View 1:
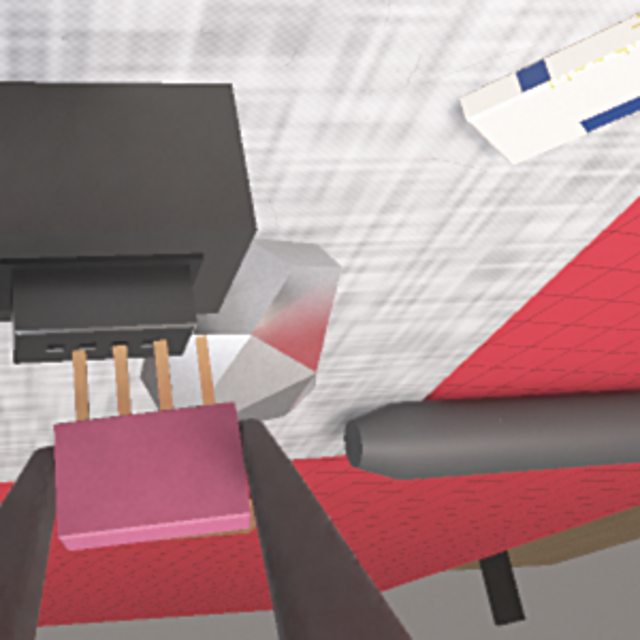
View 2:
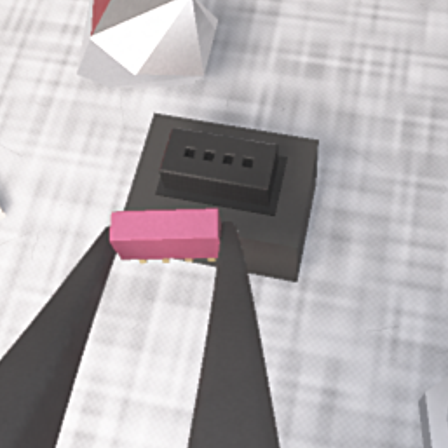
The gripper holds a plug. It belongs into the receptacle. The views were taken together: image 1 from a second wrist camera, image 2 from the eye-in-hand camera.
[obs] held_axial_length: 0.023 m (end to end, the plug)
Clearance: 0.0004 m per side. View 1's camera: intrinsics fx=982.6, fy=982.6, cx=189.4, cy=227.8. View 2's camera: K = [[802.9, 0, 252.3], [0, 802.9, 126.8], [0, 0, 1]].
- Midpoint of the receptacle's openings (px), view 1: (103, 345)
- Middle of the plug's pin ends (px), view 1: (140, 345)
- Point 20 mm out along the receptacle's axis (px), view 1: (114, 470)
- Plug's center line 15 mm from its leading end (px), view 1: (150, 463)
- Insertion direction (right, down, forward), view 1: [-0.12, -0.87, 0.47]
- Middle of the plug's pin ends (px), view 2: (177, 259)
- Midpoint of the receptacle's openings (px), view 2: (218, 157)
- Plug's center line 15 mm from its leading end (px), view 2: (169, 237)
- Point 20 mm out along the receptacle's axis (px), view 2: (211, 118)
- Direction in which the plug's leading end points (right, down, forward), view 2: [0.04, 0.45, 0.89]
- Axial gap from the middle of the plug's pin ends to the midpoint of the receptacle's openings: 14 mm
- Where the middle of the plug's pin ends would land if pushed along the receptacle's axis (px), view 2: (185, 278)
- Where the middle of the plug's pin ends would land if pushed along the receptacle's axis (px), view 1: (130, 249)
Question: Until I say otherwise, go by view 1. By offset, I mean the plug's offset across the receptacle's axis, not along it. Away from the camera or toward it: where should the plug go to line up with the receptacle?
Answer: Away from it
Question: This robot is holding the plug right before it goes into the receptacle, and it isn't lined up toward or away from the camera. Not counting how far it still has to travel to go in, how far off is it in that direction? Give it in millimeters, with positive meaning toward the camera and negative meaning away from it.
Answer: +33 mm
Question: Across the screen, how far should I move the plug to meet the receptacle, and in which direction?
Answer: 5 mm to the left
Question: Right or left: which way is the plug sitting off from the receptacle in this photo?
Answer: right
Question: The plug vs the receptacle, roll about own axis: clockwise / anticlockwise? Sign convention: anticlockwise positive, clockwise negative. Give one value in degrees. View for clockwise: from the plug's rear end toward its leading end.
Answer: 13
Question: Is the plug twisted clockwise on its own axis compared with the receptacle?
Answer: No
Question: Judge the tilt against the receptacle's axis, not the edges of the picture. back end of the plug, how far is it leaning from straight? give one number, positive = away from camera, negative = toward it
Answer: -2°
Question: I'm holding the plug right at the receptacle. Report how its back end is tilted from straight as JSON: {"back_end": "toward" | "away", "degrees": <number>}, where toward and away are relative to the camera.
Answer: {"back_end": "toward", "degrees": 2}
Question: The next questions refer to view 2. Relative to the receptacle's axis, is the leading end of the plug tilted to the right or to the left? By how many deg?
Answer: 0°
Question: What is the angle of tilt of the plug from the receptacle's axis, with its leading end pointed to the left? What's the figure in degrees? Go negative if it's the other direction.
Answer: 0
